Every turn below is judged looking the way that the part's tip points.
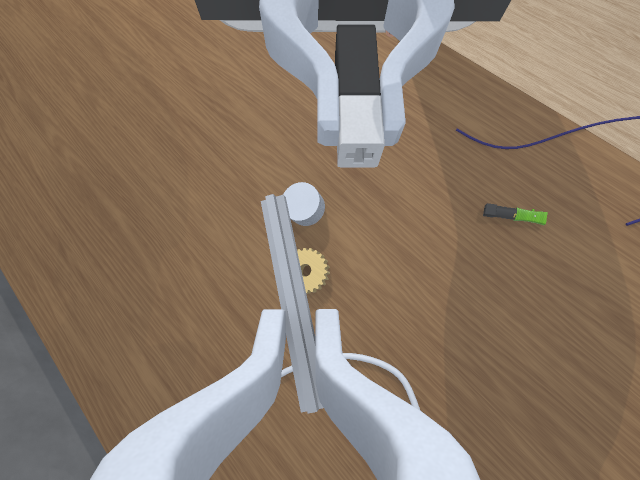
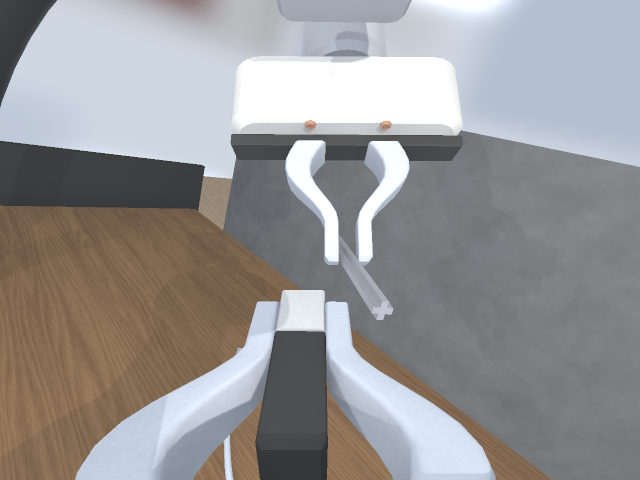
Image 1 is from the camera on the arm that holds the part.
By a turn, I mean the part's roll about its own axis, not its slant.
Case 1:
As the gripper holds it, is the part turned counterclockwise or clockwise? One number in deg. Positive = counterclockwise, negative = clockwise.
+11.9

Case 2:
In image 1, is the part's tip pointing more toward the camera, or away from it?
Away
